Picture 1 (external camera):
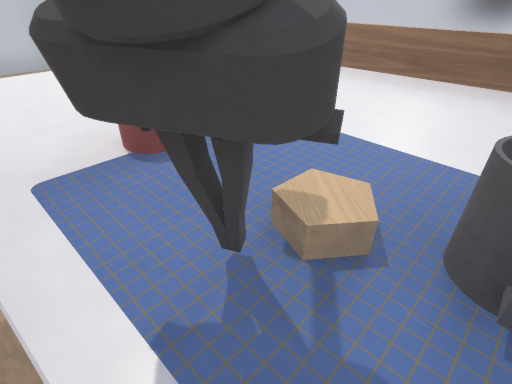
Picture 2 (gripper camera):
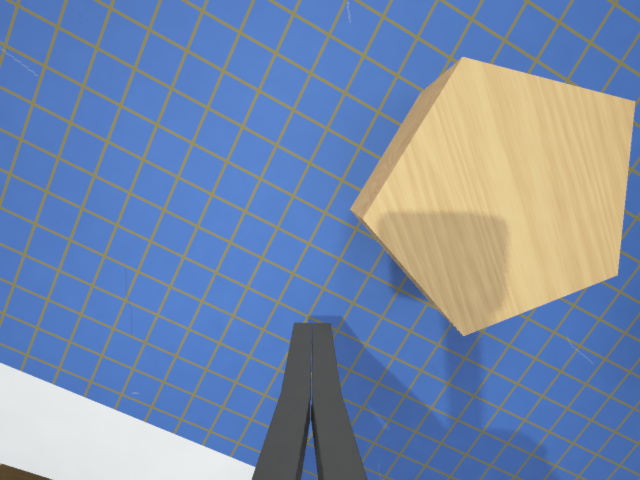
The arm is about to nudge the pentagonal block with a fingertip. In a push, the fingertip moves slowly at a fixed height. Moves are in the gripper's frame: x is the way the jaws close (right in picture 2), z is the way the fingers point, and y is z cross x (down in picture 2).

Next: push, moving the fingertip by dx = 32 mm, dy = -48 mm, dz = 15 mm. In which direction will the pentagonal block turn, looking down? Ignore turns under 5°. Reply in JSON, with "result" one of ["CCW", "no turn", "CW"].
{"result": "CW"}
